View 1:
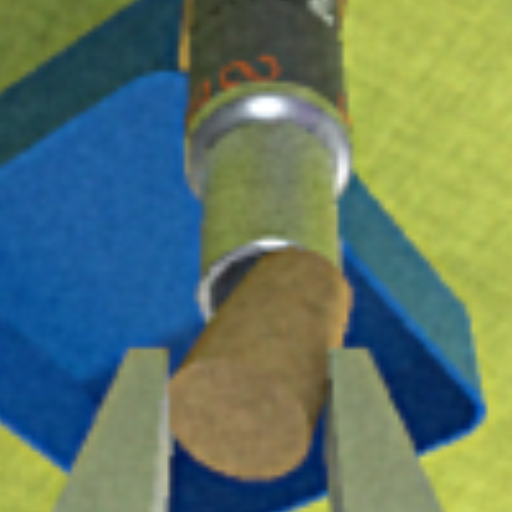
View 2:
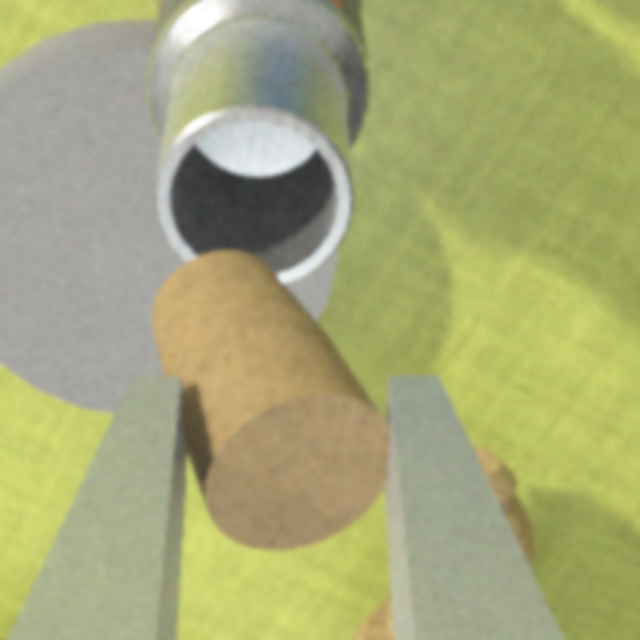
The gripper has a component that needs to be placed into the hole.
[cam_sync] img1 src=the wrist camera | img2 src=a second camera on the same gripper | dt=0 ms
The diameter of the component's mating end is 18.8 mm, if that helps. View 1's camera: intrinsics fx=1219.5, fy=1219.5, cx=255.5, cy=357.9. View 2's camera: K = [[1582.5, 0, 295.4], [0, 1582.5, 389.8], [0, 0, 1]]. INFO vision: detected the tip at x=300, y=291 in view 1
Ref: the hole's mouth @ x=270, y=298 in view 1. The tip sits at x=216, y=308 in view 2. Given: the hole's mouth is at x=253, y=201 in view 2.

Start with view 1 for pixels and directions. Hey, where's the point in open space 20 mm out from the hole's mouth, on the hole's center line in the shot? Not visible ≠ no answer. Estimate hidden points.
x=272, y=392
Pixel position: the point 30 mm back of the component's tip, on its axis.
x=235, y=421
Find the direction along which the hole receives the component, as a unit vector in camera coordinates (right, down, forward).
[-0.01, -0.72, 0.69]
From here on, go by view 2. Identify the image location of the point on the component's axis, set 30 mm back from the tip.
x=301, y=474
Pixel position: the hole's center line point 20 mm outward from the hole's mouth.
x=250, y=281
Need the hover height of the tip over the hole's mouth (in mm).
8.4 mm
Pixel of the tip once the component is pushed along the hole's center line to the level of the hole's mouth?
x=219, y=274
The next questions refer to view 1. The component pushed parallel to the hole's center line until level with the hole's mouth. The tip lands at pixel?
x=298, y=253
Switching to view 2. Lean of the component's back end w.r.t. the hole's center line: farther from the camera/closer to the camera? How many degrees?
farther, 6°
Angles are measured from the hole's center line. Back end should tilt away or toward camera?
toward
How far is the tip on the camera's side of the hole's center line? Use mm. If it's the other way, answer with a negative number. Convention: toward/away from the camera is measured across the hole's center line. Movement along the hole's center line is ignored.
-9.6
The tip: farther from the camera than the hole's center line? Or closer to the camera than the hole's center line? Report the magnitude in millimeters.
farther, 9.6 mm
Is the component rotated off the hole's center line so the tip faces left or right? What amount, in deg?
left, 18°
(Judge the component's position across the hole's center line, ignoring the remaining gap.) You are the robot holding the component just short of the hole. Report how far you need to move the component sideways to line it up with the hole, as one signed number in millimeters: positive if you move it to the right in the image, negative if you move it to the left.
+3.5 mm
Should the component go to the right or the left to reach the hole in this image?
The right
